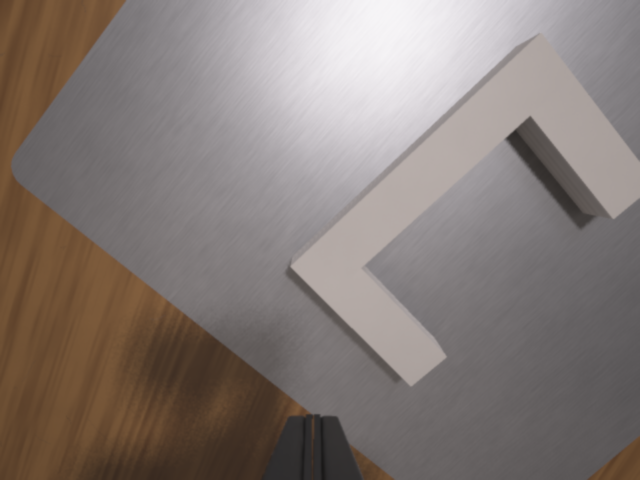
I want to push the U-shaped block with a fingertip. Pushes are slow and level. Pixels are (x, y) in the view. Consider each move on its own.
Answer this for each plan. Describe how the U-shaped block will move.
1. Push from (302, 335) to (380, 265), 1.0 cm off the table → It slides along with almost no turn.
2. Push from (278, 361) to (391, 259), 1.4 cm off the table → It slides along with almost no turn.
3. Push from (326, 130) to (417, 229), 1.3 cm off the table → It slides, and turns counterclockwise by about 20° (seen from above).
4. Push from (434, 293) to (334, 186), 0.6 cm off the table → It slides, and turns clockwise by about 25° (seen from above).
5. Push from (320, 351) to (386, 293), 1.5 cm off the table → It slides along with almost no turn.
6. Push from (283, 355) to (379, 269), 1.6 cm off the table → It slides along with almost no turn.
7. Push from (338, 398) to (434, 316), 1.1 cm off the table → It slides, and turns counterclockwise by about 15° (seen from above).
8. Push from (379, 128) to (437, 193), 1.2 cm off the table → It slides along with almost no turn.
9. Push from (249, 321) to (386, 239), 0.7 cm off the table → It slides along with almost no turn.
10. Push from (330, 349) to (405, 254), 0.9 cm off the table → It slides along with almost no turn.
